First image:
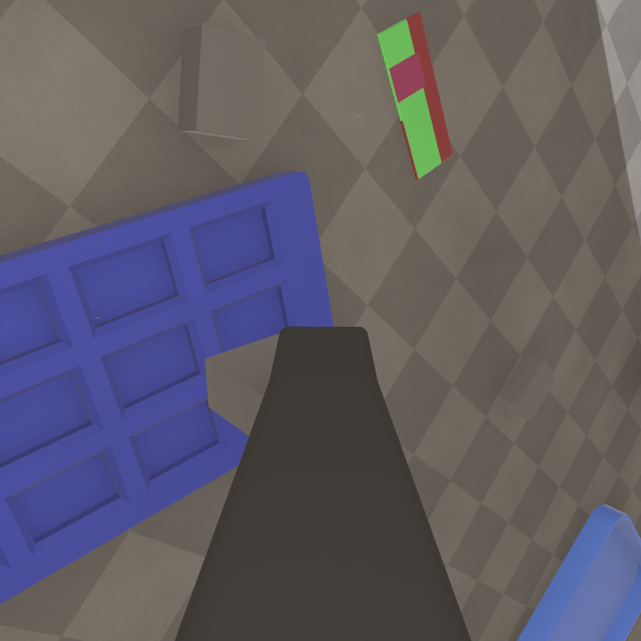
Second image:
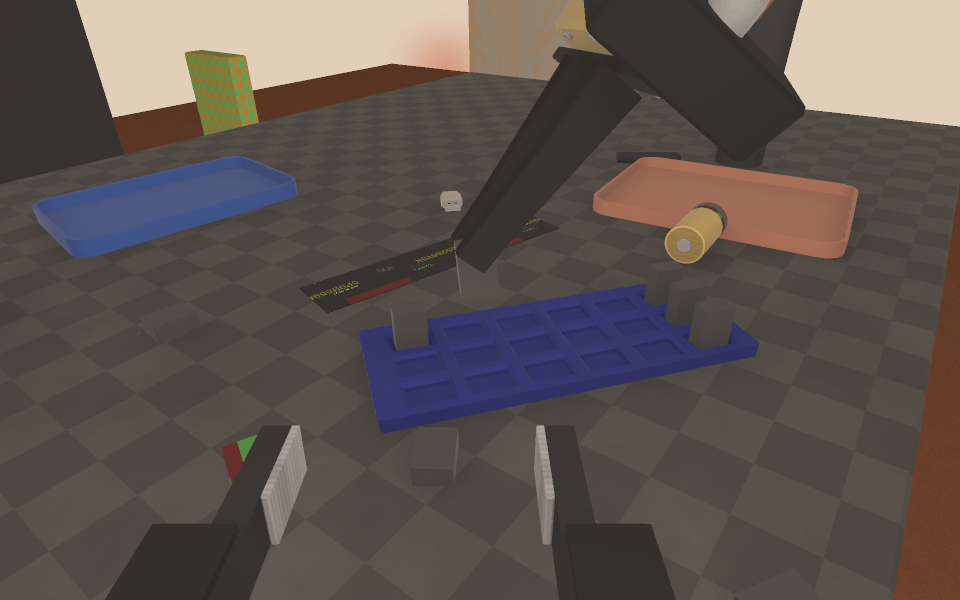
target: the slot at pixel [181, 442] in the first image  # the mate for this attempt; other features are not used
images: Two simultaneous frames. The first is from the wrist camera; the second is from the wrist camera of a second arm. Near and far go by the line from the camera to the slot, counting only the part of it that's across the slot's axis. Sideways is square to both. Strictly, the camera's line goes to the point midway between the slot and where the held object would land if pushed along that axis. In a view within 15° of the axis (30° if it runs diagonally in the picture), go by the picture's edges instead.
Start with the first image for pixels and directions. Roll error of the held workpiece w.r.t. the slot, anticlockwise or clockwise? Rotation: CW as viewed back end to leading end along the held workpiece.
Clockwise
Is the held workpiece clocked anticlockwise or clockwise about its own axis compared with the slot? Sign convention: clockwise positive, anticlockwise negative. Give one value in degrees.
8
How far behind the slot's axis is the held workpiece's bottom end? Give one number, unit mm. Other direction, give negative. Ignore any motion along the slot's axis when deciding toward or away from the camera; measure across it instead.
-29.3
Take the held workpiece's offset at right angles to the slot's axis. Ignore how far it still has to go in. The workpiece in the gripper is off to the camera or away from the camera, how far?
To the camera, 29.3 mm.
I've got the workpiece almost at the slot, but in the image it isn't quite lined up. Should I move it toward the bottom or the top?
bottom
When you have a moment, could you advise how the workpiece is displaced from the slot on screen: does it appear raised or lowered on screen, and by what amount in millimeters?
Raised, 20.2 mm
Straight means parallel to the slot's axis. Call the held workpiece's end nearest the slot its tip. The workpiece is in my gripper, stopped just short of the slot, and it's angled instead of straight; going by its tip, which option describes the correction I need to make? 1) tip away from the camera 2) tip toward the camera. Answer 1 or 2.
1
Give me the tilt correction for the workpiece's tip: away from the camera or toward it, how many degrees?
Away from the camera, 6°
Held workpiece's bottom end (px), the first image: (244, 368)
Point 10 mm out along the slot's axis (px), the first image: (199, 457)
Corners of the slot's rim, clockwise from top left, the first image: (136, 438), (210, 401), (222, 445), (152, 483)
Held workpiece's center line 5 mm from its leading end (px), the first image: (260, 378)
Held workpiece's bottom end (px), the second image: (479, 290)
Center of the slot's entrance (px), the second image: (465, 329)
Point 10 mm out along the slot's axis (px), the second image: (464, 312)
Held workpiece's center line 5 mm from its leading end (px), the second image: (478, 280)
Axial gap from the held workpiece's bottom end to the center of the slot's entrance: 42.4 mm
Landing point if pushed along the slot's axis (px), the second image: (480, 369)
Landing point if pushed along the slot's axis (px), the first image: (152, 315)
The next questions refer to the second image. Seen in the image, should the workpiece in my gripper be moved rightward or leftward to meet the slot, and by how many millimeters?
Leftward, 7.0 mm
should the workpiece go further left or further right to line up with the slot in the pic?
further left
